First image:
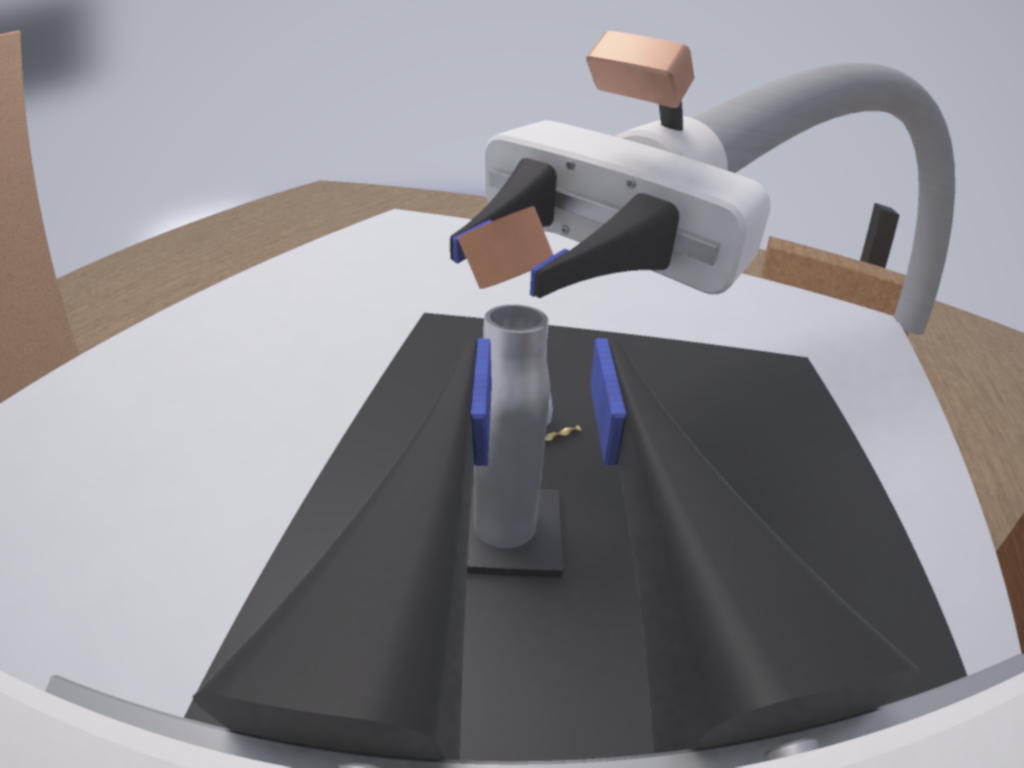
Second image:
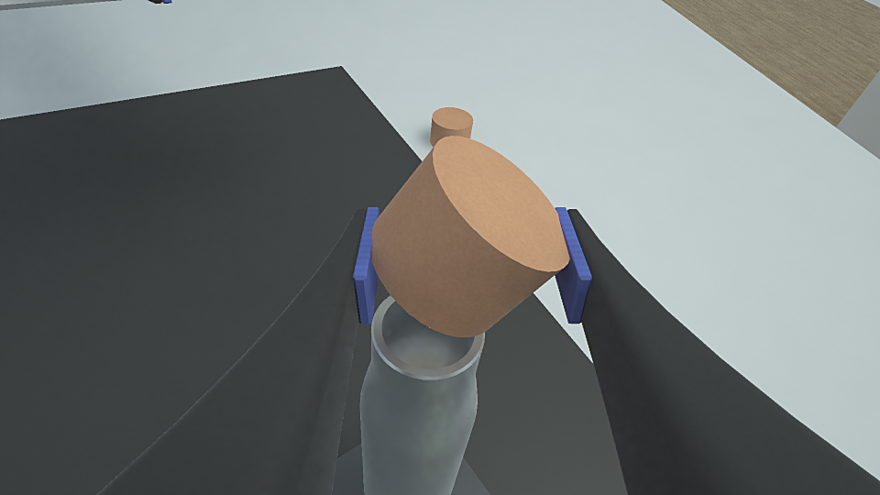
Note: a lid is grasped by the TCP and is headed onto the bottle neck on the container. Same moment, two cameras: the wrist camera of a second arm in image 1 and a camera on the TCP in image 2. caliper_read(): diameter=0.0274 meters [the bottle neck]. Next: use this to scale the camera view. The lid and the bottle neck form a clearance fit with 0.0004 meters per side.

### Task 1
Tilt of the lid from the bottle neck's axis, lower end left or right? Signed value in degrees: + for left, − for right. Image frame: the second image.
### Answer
29
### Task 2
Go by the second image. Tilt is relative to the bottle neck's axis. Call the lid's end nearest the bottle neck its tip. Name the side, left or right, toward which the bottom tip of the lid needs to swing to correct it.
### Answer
right
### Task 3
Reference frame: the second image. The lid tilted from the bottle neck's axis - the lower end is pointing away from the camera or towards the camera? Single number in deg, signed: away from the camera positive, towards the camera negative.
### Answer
-6
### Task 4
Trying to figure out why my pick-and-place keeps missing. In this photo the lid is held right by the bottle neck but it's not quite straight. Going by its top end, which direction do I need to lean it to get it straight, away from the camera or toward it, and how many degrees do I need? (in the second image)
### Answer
Toward the camera, 6°
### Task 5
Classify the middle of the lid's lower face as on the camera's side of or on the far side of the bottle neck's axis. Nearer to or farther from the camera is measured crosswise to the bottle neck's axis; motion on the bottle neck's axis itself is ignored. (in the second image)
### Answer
Far side
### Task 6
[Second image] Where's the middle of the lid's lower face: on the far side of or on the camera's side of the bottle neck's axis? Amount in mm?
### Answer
1.0 mm to the far side
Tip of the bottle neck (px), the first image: (516, 316)
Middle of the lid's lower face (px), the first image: (517, 273)
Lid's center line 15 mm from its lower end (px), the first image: (503, 239)
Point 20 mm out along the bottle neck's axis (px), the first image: (518, 272)
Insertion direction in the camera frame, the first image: [-0.05, 0.85, 0.53]
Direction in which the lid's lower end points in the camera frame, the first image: [0.38, 0.89, 0.25]
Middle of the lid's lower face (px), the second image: (436, 269)
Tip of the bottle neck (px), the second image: (428, 327)
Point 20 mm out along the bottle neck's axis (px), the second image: (436, 272)
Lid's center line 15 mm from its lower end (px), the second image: (480, 225)
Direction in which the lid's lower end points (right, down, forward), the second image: [-0.57, 0.60, 0.55]
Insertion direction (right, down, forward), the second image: [-0.09, 0.69, 0.71]
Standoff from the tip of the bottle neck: 19.7 mm
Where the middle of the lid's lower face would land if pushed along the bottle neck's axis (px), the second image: (429, 323)
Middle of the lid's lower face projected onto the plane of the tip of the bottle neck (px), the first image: (514, 317)
